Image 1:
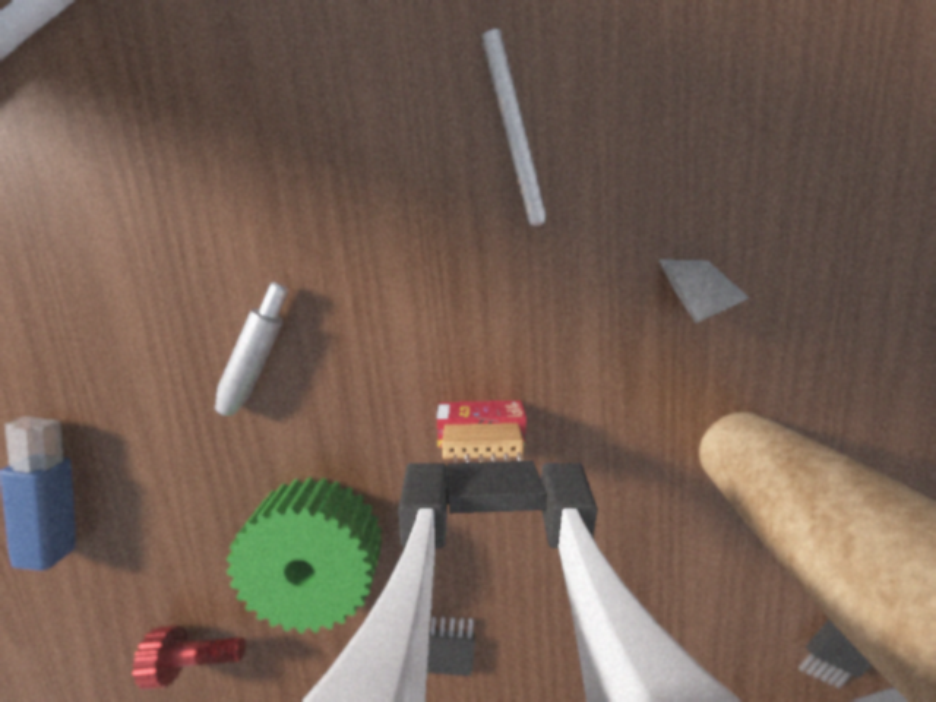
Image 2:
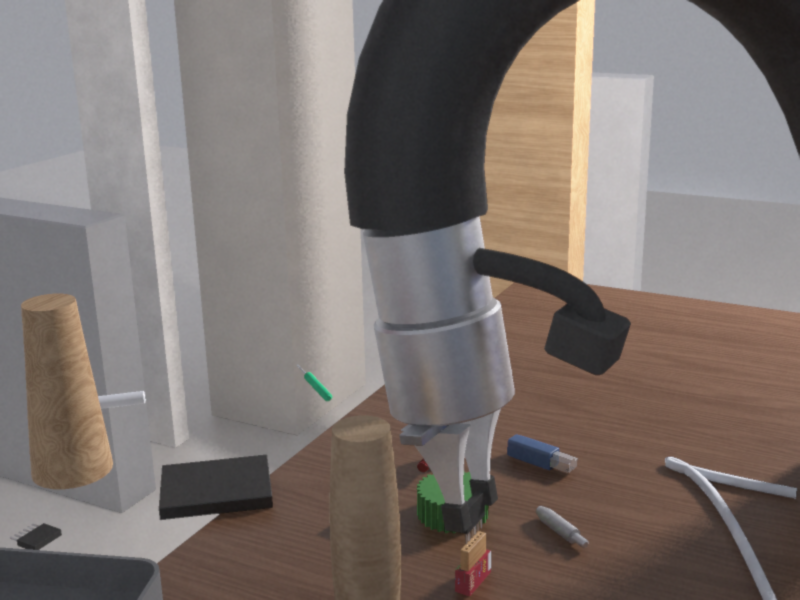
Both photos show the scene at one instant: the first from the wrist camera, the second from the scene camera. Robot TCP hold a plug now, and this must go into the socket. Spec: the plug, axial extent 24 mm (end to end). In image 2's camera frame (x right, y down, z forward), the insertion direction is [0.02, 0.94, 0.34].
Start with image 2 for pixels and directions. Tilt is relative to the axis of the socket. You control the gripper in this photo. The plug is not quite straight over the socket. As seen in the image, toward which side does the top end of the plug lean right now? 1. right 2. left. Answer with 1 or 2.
2
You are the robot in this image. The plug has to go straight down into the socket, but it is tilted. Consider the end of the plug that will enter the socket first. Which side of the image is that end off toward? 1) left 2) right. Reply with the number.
2
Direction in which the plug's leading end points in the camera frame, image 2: [0.05, 0.92, 0.39]
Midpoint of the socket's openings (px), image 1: (482,450)
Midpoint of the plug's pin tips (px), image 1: (486,454)
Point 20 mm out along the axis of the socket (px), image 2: (473,510)
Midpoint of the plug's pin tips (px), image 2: (473,535)
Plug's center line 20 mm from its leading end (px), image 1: (495,493)
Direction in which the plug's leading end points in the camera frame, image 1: [-0.06, -0.23, 0.97]
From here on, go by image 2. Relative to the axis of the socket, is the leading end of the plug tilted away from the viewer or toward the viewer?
Away
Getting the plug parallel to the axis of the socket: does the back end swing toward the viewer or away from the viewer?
Away
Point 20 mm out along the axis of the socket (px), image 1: (485,486)
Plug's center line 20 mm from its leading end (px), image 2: (472,506)
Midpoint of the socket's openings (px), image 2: (473,541)
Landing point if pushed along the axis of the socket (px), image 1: (486,447)
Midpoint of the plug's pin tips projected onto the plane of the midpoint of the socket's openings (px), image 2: (473,542)
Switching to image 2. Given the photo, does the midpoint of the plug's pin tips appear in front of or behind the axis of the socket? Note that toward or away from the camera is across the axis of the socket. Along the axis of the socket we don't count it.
In front
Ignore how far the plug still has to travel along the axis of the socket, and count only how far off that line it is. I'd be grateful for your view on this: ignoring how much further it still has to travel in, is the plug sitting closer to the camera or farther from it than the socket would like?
closer
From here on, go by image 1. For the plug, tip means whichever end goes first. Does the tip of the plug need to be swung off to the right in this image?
Yes.
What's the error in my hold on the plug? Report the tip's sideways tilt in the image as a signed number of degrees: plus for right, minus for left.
-4°
